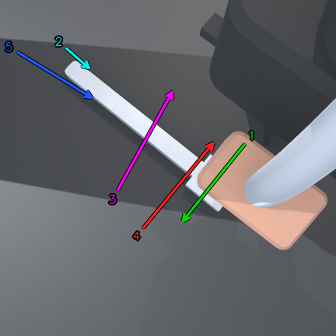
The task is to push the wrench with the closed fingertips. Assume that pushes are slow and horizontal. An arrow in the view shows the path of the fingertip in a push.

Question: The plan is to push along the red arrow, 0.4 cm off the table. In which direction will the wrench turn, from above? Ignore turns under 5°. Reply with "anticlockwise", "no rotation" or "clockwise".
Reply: anticlockwise
